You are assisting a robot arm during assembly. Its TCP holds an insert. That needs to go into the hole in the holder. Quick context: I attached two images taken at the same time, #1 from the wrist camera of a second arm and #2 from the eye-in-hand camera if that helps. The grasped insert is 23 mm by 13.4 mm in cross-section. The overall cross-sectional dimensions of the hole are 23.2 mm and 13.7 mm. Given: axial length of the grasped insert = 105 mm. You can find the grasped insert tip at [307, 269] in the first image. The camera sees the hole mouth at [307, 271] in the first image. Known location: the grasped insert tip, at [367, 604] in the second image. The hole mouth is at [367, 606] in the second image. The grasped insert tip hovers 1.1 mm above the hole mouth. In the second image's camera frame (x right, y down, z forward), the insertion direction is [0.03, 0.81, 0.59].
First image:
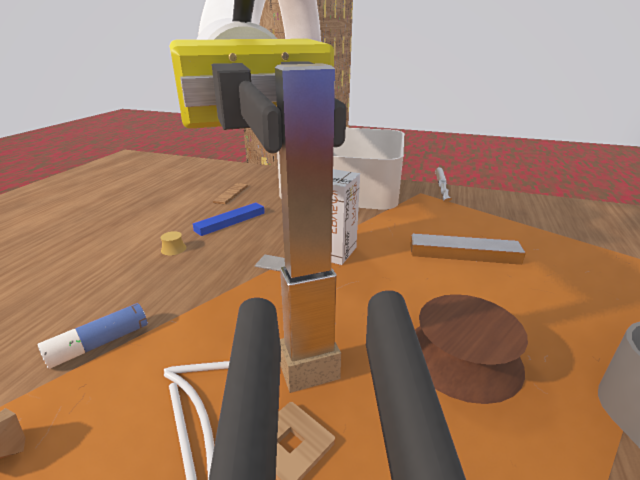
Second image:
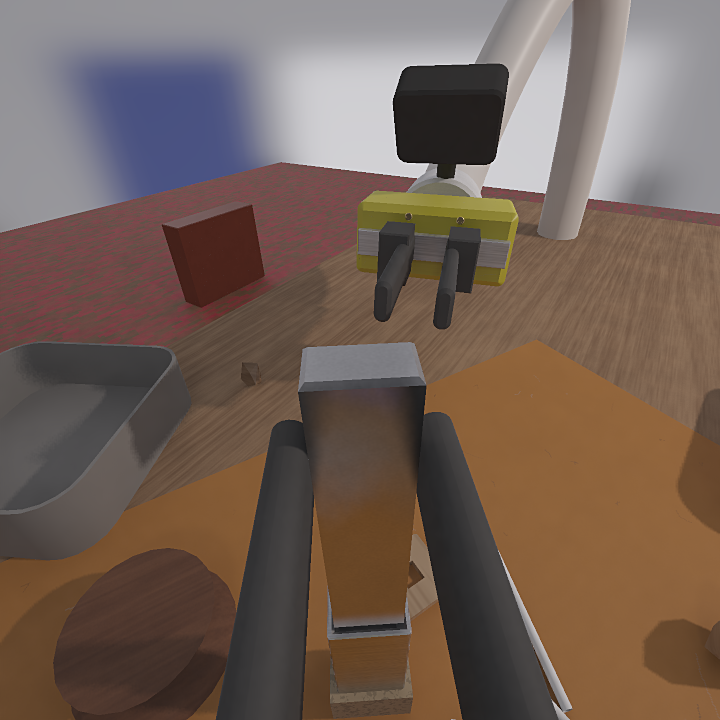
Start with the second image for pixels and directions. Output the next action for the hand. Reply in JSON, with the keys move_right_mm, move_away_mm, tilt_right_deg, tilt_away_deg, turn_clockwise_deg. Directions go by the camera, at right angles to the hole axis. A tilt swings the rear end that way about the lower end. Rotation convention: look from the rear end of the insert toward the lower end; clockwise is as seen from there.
{"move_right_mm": 0.0, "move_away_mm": 0.0, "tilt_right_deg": 0, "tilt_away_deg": 0, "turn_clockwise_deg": 0}
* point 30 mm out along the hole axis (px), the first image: [307, 223]
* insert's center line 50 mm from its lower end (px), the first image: [306, 185]
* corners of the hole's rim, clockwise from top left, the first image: [284, 268], [323, 261], [331, 273], [291, 281]
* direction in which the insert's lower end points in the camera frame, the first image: [0.00, 0.88, 0.48]
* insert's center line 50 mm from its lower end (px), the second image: [365, 523]
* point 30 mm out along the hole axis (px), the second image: [366, 562]
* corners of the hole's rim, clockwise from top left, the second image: [334, 587], [398, 583], [403, 626], [334, 630]
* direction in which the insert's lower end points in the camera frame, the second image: [0.02, 0.80, 0.59]
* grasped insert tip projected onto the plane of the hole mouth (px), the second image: [367, 606]
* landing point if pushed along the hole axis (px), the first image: [307, 271]
